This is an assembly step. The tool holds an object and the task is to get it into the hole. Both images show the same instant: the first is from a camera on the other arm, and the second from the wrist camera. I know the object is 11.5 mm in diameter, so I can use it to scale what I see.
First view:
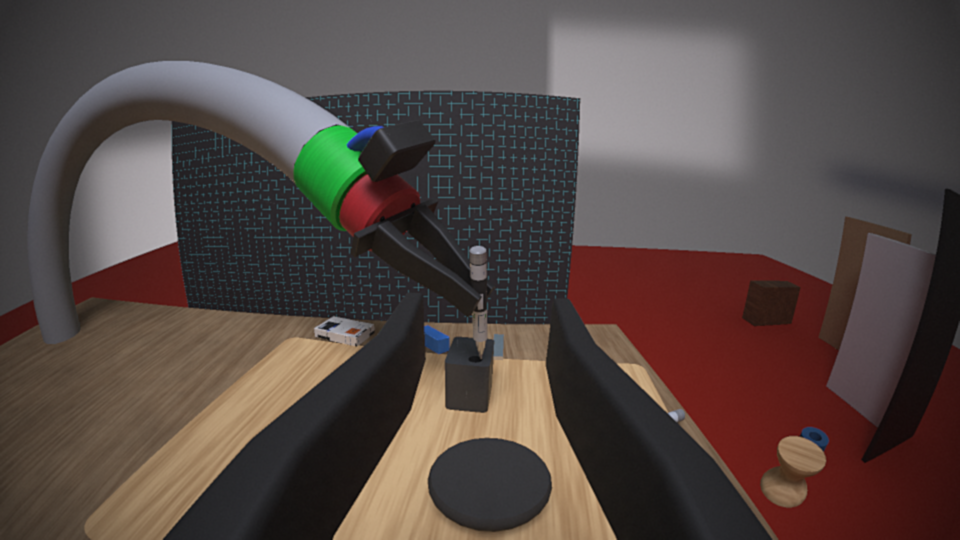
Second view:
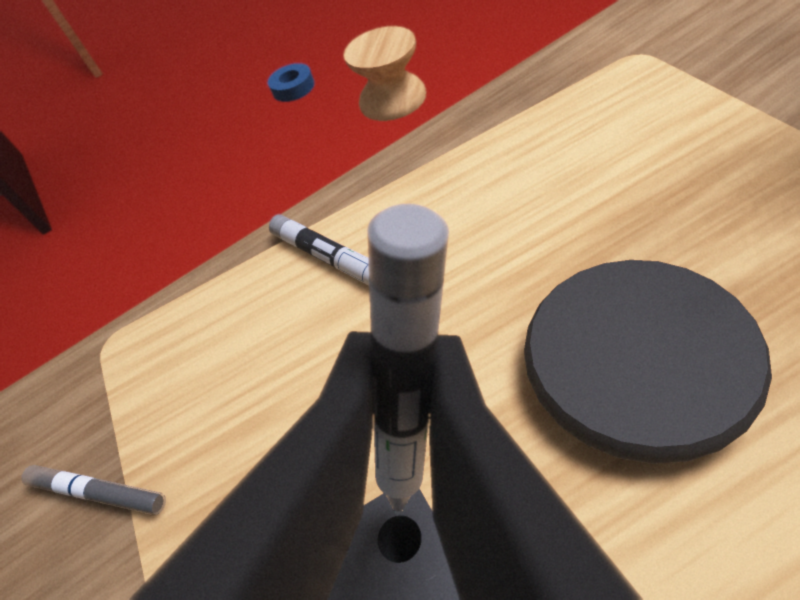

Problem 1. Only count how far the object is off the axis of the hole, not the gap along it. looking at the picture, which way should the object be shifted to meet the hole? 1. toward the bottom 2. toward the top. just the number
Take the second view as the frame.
1

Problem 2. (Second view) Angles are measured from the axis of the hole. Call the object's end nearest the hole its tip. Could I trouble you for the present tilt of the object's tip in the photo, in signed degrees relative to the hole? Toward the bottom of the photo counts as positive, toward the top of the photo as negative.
+5°

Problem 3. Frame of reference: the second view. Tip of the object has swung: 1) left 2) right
1
